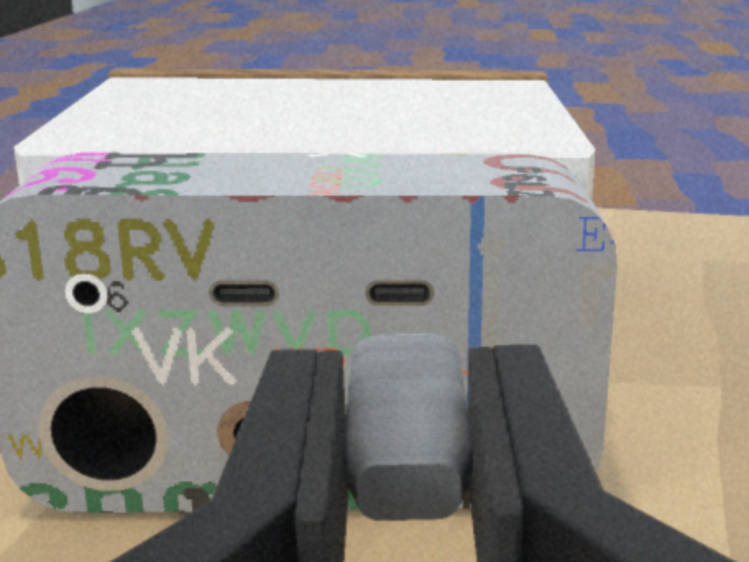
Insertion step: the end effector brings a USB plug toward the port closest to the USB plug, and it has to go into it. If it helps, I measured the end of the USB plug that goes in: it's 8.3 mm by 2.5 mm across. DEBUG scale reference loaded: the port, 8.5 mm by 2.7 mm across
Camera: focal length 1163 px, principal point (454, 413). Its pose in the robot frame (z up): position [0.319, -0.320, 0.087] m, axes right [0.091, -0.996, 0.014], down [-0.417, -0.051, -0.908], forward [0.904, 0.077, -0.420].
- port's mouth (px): (399, 293)
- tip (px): (405, 342)
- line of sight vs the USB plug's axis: 21°
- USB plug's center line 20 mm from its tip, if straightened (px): (406, 411)
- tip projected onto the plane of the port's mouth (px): (403, 288)
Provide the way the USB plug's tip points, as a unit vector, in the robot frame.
[0.99, 0.14, 0.00]
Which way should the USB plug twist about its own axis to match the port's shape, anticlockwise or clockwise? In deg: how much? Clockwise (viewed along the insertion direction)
clockwise, 1°
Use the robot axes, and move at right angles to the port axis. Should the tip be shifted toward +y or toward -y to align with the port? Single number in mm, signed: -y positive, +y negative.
-0.6
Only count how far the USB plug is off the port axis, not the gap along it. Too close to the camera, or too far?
Too close.
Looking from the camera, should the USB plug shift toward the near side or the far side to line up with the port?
Far side
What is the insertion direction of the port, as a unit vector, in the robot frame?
[0.99, 0.14, 0.00]
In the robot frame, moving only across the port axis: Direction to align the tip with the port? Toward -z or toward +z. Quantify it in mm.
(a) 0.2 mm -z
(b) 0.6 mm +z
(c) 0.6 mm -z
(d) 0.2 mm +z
c
